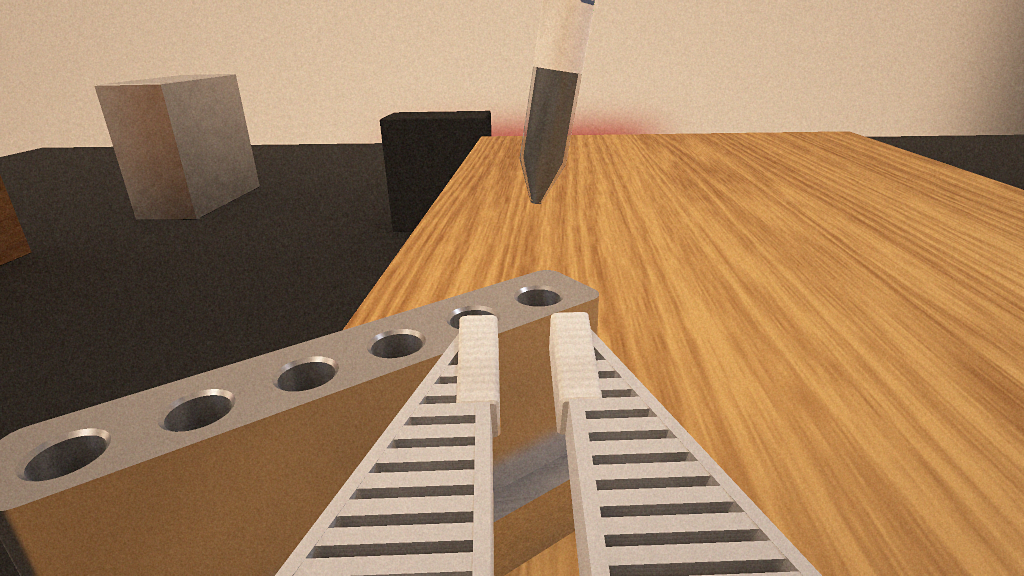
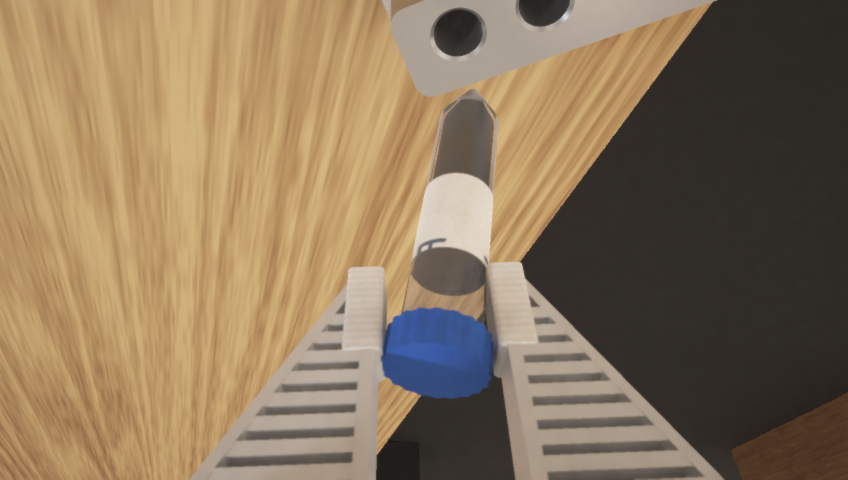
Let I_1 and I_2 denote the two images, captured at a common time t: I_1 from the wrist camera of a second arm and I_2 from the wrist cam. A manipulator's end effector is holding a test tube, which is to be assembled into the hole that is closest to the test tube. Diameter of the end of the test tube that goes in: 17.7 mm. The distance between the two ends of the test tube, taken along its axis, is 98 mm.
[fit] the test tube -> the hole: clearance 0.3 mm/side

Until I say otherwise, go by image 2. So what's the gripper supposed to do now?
Tilt the test tube's back end 9.6 degrees right and 2.5 degrees to the far side, pivoting on its tip. Shift the test tube 1.6 mm left and 0.9 mm to the far side. Then slide it straight in.
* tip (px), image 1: (535, 202)
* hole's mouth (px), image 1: (538, 295)
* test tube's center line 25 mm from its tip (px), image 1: (546, 137)
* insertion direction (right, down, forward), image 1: [0.03, 0.91, 0.41]
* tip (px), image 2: (472, 94)
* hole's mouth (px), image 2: (458, 35)
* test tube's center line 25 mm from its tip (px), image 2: (466, 143)
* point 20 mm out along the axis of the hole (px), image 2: (462, 64)
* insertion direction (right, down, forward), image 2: [-0.03, -0.75, 0.66]
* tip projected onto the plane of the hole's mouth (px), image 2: (462, 32)
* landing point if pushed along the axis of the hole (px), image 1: (536, 297)

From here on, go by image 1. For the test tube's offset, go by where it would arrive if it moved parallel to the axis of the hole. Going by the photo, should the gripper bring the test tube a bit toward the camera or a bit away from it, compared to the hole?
A bit away from the camera, 1.6 mm.

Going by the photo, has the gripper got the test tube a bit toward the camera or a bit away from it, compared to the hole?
A bit toward the camera, 1.6 mm.
